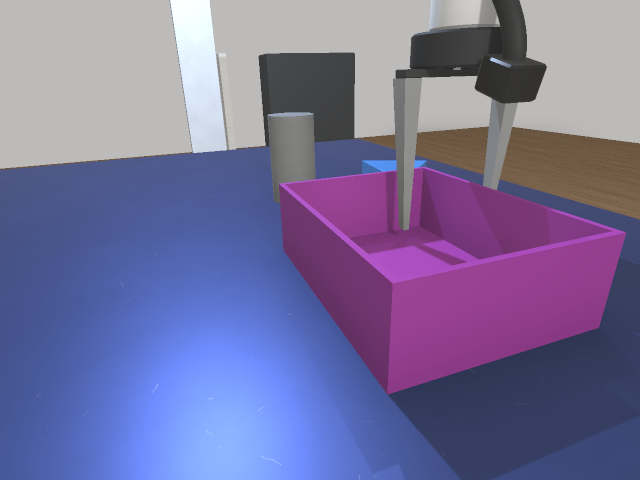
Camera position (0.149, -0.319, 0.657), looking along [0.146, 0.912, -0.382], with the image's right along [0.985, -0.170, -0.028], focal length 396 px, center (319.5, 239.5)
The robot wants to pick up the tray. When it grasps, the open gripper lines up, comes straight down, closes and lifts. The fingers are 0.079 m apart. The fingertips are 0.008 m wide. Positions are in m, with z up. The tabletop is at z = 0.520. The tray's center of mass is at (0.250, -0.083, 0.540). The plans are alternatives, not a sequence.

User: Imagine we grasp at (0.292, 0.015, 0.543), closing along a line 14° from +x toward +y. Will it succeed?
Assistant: No

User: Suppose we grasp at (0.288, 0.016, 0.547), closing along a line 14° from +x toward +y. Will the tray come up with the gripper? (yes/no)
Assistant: no

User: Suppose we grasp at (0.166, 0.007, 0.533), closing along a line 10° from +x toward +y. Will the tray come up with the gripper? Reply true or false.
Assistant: false

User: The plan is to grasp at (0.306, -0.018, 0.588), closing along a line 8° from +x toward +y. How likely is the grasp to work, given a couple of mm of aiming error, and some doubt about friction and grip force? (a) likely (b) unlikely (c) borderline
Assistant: b
